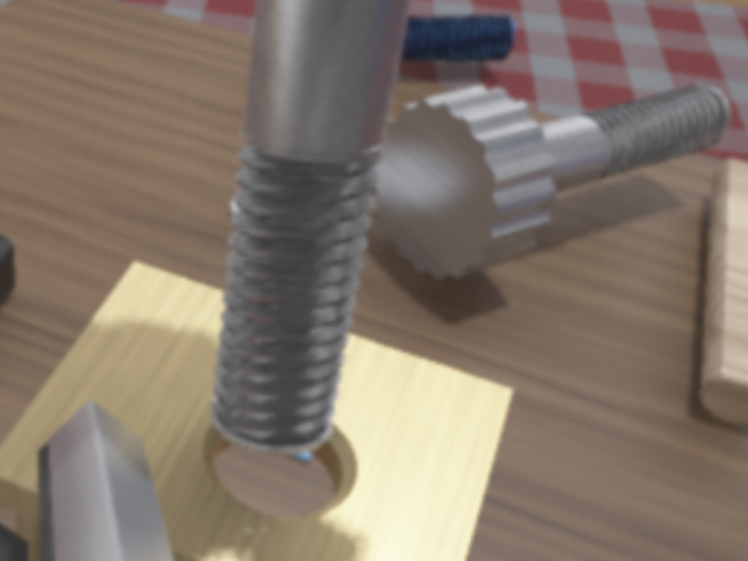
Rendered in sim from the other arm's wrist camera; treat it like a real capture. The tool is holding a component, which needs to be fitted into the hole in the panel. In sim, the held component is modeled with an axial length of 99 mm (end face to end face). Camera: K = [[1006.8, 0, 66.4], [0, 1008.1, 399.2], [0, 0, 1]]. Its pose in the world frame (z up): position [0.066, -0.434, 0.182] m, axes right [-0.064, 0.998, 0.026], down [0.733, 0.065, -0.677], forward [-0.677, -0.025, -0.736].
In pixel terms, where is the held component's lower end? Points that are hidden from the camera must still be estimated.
(269, 424)

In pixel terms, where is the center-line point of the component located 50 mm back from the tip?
(315, 117)

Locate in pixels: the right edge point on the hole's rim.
(345, 474)

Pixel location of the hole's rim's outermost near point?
(267, 505)

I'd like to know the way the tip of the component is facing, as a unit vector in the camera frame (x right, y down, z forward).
[-0.02, 0.85, 0.52]

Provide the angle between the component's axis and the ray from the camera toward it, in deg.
58 deg

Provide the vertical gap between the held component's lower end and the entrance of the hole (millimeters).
3 mm

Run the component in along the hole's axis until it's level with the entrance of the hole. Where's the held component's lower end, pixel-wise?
(267, 434)

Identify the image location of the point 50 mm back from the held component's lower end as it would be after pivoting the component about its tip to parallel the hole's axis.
(338, 163)

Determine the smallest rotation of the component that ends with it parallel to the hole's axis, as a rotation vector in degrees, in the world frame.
[-1, 16, 0]

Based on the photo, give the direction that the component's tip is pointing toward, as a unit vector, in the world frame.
[0.27, 0.02, -0.96]

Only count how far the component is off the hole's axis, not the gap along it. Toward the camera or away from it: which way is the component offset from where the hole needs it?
Away

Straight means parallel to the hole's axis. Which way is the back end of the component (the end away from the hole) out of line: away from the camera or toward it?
Away from the camera

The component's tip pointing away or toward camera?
toward

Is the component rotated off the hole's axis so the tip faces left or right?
Right

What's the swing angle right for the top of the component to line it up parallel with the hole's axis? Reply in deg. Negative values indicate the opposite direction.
6

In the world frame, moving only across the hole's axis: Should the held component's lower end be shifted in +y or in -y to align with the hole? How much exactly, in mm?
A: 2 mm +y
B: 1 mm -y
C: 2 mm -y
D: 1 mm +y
A
